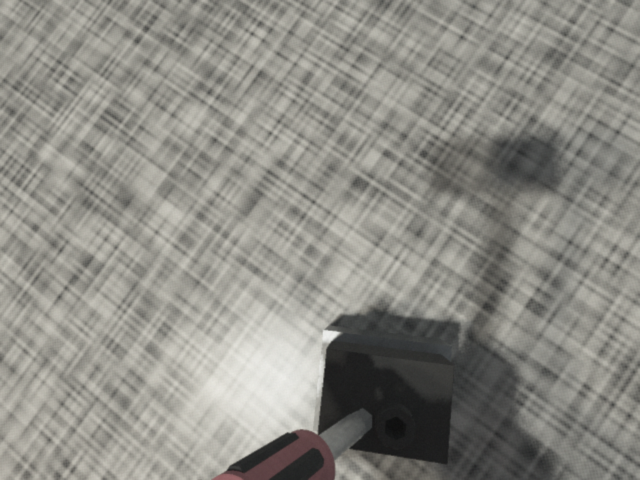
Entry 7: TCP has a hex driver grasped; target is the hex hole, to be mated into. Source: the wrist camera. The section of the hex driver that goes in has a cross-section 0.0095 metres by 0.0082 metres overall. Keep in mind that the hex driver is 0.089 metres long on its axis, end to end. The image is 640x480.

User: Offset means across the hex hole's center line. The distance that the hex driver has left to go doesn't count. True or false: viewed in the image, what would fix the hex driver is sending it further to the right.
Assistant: True
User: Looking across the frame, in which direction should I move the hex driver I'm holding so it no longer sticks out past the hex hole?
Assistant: To the right.
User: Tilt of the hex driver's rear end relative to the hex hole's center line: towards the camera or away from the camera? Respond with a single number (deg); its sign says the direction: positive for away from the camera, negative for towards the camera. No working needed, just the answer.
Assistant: -2.4
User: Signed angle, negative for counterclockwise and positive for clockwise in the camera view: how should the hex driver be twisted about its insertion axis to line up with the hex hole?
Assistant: 5.4°
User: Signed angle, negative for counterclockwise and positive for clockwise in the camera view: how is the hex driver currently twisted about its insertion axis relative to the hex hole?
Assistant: -5.4°
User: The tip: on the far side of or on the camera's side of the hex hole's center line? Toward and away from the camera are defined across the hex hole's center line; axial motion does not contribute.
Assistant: Camera's side
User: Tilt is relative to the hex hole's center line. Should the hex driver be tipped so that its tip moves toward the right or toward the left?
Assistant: Its tip should move toward the left.
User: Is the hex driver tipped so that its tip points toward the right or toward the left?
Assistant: Its tip points toward the right.
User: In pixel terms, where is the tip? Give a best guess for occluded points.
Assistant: (363, 419)
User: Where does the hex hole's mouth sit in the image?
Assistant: (395, 428)
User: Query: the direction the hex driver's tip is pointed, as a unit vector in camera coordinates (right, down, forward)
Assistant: [0.46, 0.12, 0.88]
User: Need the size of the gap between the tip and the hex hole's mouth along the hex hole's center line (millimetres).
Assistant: 1.4
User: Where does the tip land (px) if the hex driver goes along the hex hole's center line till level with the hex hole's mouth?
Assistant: (363, 418)
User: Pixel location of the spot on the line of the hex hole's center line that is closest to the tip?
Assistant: (395, 429)
